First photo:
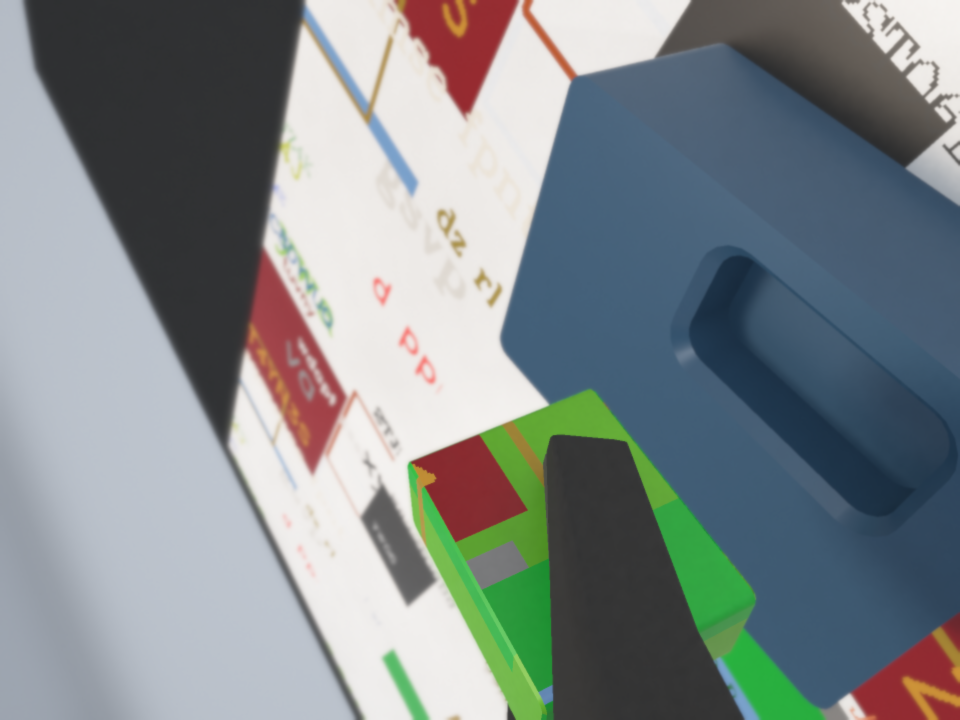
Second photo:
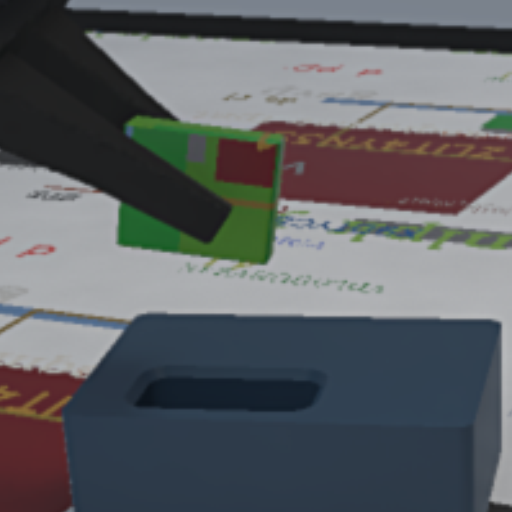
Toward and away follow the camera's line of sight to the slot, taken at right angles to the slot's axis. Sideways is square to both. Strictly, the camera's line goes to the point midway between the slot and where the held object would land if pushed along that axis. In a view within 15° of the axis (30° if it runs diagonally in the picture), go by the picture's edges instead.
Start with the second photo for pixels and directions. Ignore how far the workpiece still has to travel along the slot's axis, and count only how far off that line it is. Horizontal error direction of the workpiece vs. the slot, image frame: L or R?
L
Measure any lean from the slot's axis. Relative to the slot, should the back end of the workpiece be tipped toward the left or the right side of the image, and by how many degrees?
Toward the left side, 10 degrees
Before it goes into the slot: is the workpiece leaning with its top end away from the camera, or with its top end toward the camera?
away
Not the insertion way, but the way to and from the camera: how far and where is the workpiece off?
2 mm too far from the camera
